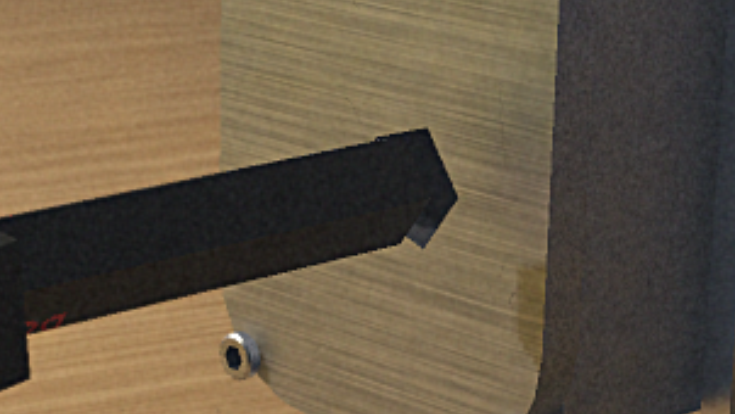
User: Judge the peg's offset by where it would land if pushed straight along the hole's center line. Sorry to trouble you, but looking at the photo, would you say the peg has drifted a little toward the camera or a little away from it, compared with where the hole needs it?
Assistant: toward
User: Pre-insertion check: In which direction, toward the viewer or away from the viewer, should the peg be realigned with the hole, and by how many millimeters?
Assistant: Away from the viewer, 9.1 mm
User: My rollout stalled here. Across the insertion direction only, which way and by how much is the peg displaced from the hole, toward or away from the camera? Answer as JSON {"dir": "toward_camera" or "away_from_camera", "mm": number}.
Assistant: {"dir": "toward_camera", "mm": 9.1}
